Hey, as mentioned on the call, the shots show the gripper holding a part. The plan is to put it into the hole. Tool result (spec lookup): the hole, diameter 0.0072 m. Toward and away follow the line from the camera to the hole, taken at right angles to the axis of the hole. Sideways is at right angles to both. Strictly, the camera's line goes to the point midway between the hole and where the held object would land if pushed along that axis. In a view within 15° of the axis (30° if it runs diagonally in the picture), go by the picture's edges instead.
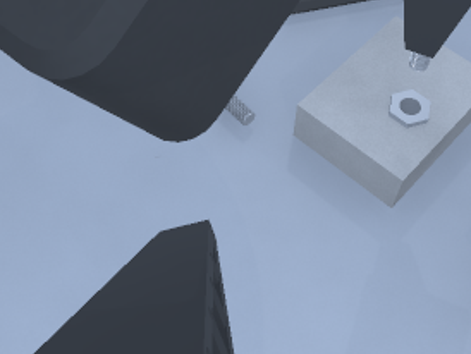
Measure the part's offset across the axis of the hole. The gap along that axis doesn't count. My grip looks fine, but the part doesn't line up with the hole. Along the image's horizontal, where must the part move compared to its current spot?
To the right of it.
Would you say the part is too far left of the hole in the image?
Yes
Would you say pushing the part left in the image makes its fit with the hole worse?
Yes
